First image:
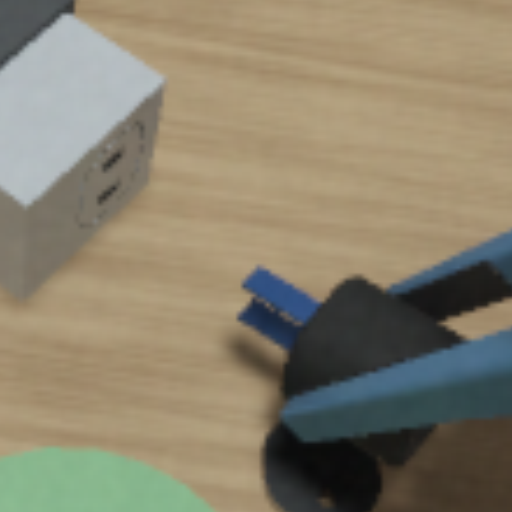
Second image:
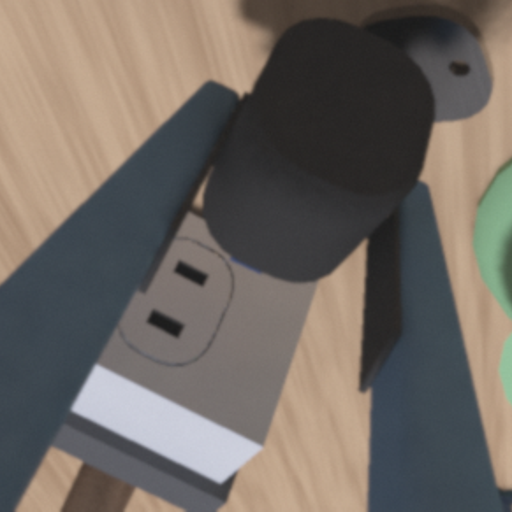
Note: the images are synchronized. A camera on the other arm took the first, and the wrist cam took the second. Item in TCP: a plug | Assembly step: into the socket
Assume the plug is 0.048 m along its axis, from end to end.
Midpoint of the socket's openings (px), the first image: (110, 176)
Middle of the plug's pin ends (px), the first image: (247, 292)
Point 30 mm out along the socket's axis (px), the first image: (210, 248)
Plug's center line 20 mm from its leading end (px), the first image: (323, 339)
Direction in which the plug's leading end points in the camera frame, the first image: [-0.74, -0.55, 0.39]
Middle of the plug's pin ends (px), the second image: (258, 233)
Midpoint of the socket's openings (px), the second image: (178, 297)
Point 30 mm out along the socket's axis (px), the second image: (217, 237)
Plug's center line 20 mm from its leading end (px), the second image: (291, 186)
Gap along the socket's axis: 44.2 mm
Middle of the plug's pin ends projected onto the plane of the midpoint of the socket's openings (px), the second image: (194, 324)
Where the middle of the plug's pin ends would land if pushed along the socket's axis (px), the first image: (95, 182)

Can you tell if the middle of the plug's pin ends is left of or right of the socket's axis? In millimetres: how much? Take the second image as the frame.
4.8 mm right

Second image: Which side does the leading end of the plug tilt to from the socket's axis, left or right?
Right

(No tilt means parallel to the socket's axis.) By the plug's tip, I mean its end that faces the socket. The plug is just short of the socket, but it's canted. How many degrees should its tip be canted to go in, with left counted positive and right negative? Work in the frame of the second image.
+3°

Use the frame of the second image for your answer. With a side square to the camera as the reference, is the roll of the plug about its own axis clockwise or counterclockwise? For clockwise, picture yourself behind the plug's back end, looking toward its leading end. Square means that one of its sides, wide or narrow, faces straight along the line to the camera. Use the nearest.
Counterclockwise

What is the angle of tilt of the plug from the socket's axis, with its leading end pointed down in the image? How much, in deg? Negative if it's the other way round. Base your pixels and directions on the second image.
-5

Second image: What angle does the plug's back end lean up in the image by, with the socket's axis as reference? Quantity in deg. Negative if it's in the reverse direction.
-5

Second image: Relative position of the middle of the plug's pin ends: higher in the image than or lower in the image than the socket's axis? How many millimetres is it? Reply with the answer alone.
5.1 mm lower

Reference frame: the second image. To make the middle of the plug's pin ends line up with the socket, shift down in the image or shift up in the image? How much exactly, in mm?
5.1 mm up
